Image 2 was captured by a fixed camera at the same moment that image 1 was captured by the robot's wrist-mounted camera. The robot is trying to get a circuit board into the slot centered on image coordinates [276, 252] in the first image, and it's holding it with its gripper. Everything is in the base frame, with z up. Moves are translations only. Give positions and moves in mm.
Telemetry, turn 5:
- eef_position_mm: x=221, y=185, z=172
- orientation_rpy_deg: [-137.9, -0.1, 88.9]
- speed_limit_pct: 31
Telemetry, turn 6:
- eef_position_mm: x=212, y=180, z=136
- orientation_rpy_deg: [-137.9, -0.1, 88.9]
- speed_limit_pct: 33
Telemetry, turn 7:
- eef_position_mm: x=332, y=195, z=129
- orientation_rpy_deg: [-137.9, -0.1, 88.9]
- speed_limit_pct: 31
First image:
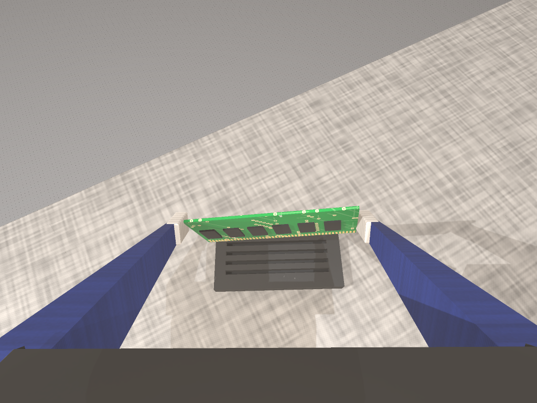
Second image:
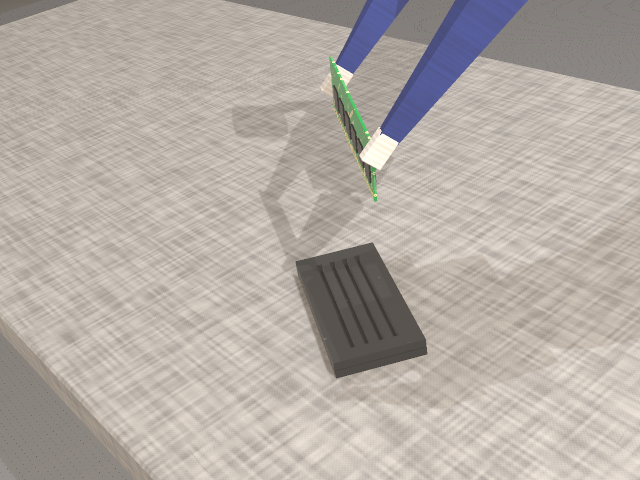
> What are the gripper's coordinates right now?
x=332, y=195, z=129
